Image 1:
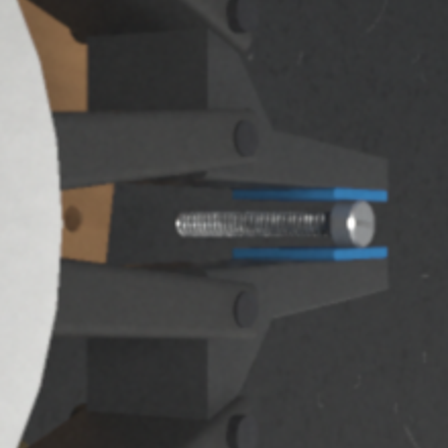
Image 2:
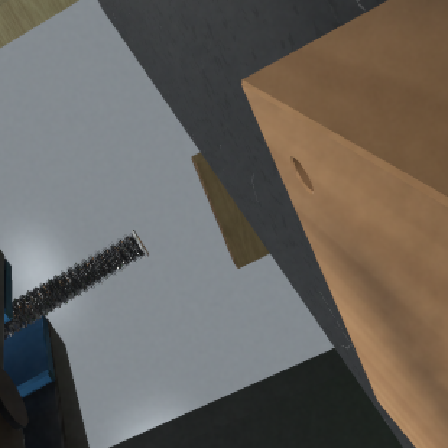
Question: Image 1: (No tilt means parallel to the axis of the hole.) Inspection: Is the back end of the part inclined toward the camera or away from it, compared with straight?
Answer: The back end is inclined 3° toward the camera.
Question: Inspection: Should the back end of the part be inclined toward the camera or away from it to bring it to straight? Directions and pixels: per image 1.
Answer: The back end should be inclined 3° away from the camera.
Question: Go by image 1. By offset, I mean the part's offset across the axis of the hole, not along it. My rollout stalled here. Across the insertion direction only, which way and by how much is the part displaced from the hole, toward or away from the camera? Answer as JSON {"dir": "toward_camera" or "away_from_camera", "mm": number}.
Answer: {"dir": "away_from_camera", "mm": 3.5}
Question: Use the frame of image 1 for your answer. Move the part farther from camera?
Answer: No
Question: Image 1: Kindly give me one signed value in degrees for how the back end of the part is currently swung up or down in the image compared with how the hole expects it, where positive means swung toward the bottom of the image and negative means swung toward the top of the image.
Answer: -2°
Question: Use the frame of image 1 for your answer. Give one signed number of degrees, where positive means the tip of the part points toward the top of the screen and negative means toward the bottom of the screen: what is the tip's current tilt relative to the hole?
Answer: -2
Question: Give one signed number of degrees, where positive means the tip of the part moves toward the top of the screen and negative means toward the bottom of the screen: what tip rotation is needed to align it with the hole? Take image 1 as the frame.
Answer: 2
